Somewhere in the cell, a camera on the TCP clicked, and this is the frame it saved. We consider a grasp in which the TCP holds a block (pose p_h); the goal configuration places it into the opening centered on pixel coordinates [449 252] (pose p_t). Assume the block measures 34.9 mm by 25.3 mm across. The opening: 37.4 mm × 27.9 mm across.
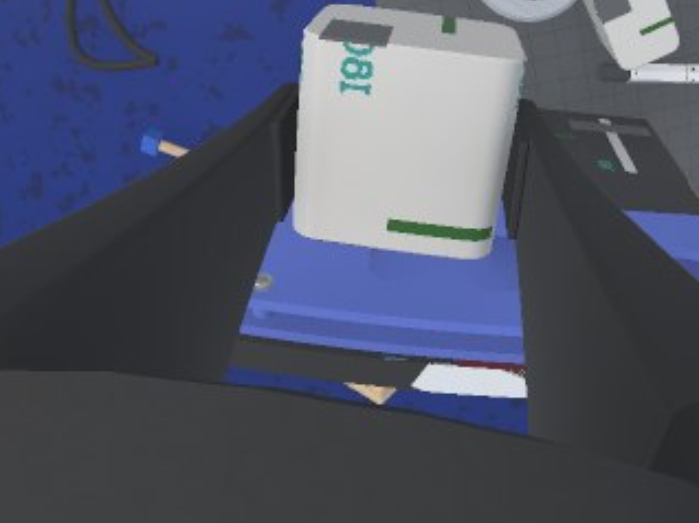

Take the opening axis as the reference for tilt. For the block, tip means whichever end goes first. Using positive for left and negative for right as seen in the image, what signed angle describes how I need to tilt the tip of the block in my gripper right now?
-2°

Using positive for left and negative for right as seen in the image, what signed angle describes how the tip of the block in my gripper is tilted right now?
2°

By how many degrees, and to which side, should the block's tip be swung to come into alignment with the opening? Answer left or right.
2 degrees, right

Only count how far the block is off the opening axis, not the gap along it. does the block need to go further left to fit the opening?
no

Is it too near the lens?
Yes

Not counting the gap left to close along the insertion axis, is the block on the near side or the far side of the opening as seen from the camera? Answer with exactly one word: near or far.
near

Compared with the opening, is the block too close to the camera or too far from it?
Too close
